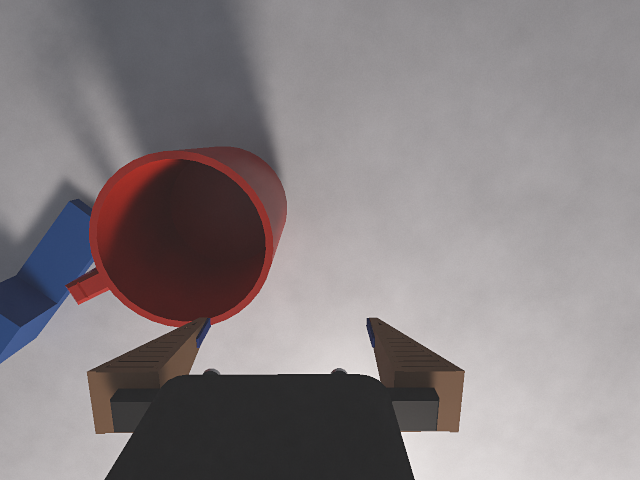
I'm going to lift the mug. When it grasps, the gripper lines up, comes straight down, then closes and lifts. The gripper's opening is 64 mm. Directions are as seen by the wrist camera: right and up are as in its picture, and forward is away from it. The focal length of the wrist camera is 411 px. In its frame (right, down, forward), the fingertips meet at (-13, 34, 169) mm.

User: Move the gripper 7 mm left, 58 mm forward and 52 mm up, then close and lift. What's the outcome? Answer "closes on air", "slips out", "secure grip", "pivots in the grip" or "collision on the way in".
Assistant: secure grip
